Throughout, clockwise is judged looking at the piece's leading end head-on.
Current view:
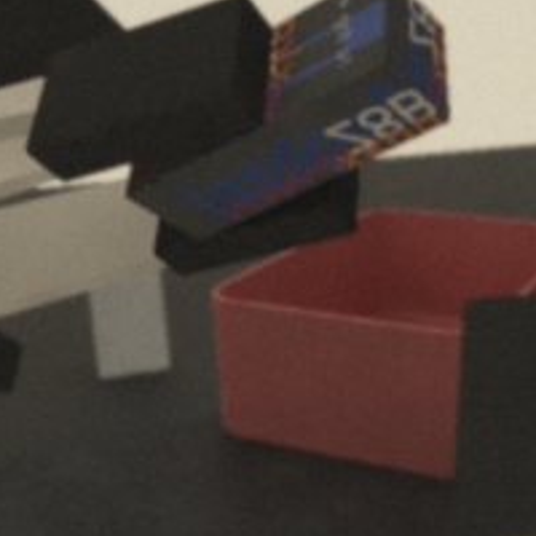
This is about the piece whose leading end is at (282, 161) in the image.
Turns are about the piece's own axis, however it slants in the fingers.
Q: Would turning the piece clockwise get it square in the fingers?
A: Yes
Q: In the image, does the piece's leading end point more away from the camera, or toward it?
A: Toward
